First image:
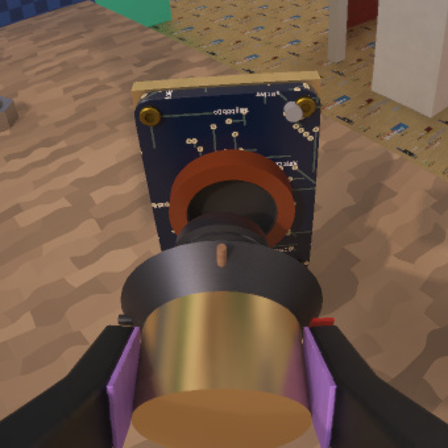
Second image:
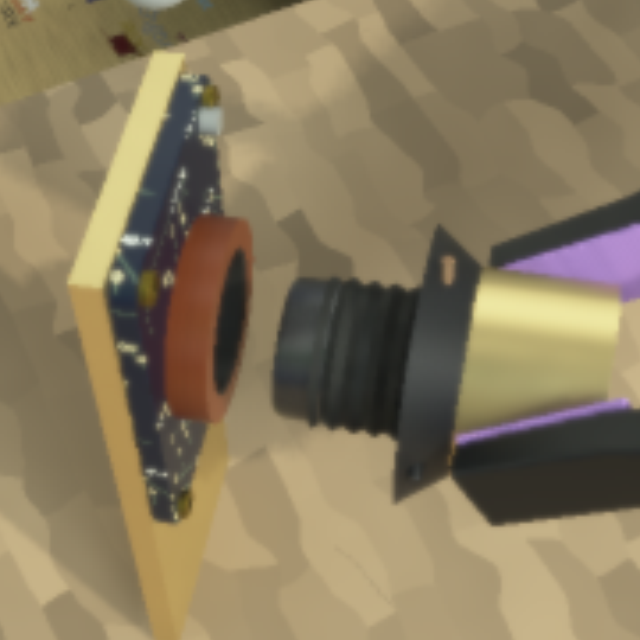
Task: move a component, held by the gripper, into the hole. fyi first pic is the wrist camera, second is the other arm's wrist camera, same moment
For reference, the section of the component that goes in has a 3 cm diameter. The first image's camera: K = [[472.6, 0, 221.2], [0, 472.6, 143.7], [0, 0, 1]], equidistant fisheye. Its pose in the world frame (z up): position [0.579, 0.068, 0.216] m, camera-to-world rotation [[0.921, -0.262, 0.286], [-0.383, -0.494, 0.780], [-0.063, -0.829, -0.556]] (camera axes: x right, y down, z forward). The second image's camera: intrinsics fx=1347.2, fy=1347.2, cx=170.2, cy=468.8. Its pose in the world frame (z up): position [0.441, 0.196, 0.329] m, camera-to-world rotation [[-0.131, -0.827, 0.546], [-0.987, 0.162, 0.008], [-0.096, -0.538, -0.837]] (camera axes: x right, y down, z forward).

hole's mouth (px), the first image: (232, 215)
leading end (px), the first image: (221, 244)
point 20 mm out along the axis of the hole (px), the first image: (234, 258)
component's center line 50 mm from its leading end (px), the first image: (221, 380)
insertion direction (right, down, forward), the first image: [-0.02, -0.56, 0.83]
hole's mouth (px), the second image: (231, 322)
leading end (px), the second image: (287, 346)
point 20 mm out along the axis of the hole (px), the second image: (324, 335)
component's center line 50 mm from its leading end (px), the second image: (530, 381)
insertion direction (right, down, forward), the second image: [-0.97, -0.16, 0.21]
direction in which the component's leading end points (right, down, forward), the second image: [-0.96, -0.16, 0.23]
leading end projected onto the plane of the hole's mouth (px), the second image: (227, 338)
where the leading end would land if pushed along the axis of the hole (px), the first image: (221, 217)

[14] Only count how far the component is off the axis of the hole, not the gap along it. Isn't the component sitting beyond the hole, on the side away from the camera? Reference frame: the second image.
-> No

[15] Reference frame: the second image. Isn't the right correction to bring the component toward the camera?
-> No

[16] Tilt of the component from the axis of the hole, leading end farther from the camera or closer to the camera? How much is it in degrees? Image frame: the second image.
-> farther, 1°

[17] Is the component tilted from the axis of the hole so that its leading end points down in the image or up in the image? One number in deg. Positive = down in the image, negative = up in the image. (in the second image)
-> 0
